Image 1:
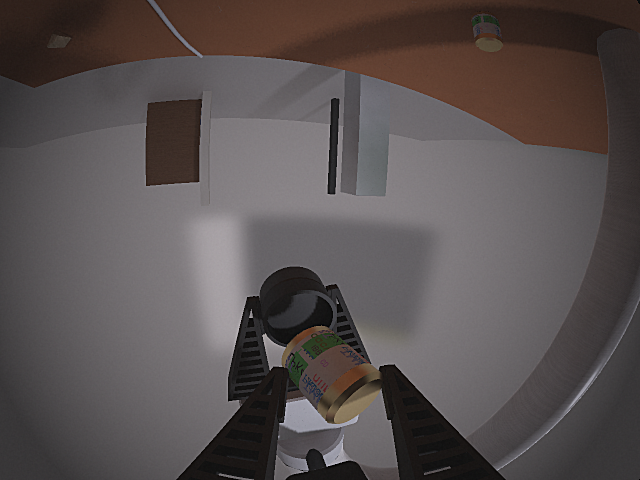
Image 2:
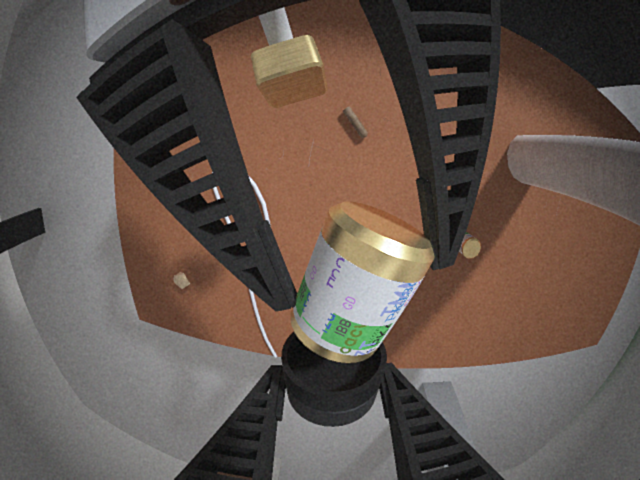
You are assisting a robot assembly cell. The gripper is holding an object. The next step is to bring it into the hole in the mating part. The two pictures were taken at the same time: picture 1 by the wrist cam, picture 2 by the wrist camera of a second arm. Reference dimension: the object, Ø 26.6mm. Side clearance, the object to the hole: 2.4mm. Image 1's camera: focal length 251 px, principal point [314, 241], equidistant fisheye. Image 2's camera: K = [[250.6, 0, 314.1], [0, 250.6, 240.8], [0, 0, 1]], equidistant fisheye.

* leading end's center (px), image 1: [306, 348]
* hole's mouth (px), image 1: [300, 321]
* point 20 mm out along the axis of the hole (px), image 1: [311, 351]
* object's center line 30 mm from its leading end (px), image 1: [351, 394]
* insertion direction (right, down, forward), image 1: [-0.26, -0.36, 0.89]
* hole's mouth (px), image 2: [334, 352]
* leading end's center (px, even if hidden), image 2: [333, 330]
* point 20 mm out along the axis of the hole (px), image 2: [336, 307]
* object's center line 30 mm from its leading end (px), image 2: [379, 239]
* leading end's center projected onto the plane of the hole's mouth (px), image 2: [331, 360]
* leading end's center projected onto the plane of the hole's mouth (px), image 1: [299, 327]

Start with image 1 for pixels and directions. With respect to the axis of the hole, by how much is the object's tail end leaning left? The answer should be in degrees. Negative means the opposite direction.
-18.8

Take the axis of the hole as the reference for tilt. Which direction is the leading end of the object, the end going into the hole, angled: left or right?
left

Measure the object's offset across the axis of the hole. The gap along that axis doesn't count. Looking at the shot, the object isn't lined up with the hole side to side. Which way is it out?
Left

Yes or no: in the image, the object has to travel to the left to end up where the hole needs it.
No

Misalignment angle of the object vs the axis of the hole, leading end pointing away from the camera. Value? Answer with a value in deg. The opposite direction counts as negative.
-4.2

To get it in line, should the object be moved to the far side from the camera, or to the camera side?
To the camera side, 3 mm.

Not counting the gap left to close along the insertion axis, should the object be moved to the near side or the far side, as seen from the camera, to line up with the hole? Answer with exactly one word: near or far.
near

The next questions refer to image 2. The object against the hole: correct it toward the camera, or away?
away

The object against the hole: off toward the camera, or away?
toward the camera
